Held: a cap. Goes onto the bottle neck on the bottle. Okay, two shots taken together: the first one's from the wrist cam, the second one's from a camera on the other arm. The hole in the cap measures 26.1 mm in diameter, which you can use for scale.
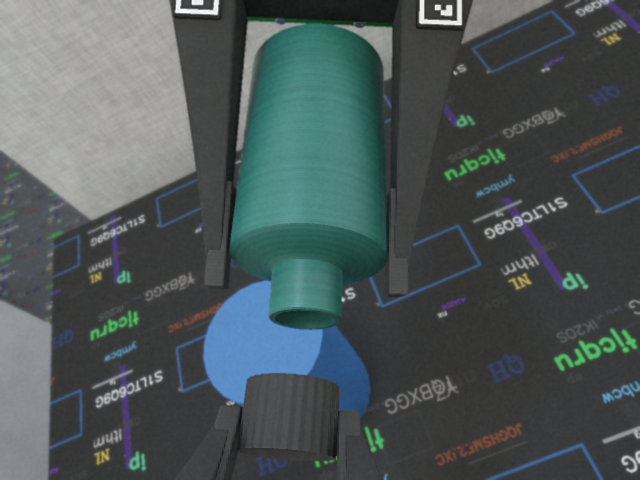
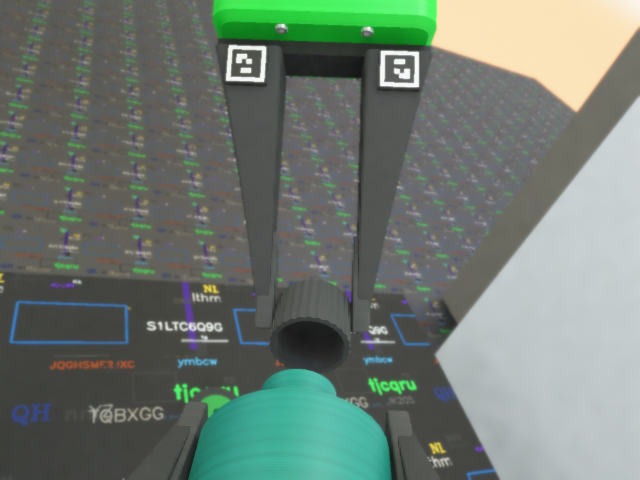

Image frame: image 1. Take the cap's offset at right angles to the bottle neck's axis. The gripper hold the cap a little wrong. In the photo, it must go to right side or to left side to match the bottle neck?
Right side

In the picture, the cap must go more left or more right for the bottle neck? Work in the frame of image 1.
More right

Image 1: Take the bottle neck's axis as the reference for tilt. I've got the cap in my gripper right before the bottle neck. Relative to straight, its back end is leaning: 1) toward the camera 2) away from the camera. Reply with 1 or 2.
1

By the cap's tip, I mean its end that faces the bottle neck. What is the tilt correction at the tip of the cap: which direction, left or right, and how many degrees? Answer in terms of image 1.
Left, 2°

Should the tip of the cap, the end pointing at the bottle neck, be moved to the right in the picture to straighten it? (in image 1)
No

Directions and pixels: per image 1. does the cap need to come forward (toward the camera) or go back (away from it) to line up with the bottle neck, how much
back, 0.9 mm
